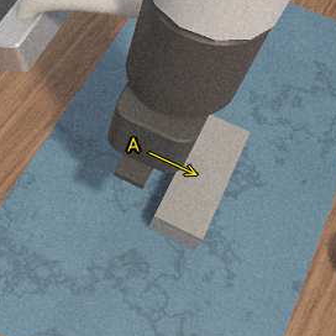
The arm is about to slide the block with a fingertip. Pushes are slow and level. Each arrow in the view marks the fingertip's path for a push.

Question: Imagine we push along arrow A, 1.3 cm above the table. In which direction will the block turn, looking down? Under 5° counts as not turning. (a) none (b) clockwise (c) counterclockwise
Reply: a

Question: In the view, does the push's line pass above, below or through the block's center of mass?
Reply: Through it

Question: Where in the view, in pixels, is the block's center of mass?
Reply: (200, 179)
